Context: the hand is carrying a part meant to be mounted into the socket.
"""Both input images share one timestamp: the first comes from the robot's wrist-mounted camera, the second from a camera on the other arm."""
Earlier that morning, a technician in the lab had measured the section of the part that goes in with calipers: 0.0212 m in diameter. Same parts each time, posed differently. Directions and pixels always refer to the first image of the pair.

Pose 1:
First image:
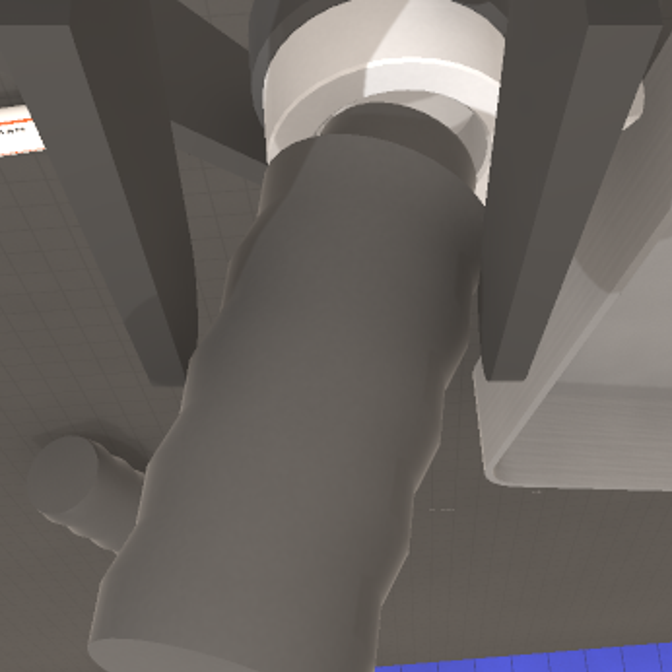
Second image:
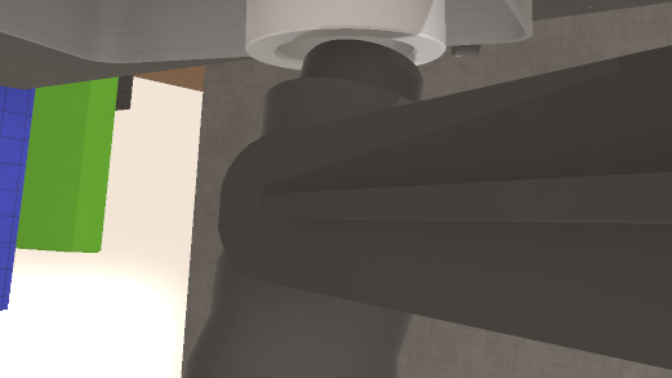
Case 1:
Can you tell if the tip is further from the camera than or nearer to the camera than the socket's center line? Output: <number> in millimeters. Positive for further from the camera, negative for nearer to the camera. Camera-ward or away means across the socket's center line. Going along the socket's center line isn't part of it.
-4.2
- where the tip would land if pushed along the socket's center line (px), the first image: (396, 137)
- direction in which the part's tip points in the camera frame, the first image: [0.26, -0.88, 0.41]
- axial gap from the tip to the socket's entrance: 3.7 mm

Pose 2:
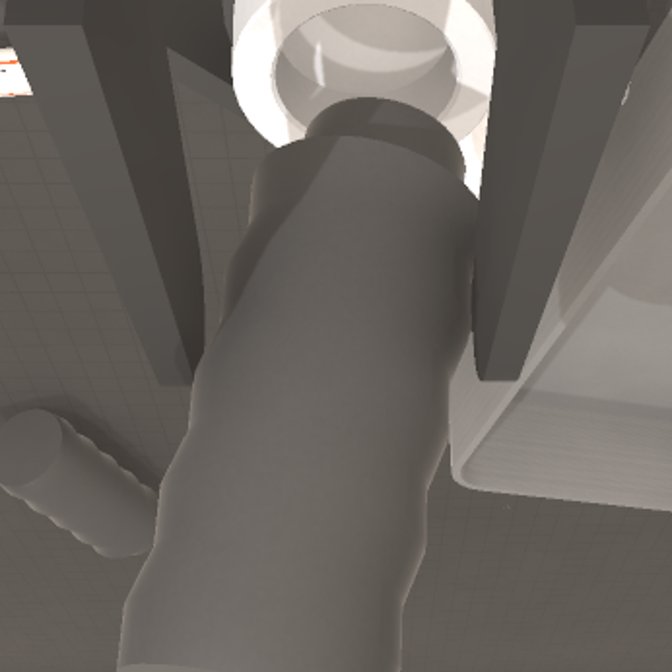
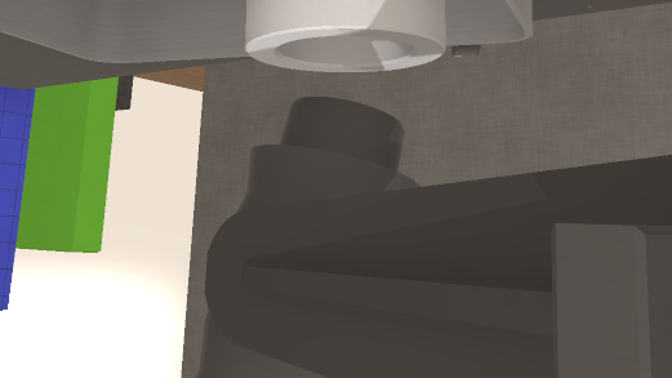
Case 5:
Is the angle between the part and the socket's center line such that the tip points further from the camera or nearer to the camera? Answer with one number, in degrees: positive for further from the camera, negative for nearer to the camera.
-5
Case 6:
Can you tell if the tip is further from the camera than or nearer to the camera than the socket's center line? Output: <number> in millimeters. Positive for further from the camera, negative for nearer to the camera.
1.3
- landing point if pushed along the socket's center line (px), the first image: (383, 88)
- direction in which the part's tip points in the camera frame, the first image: [0.19, -0.91, 0.37]
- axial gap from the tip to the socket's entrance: 11.1 mm
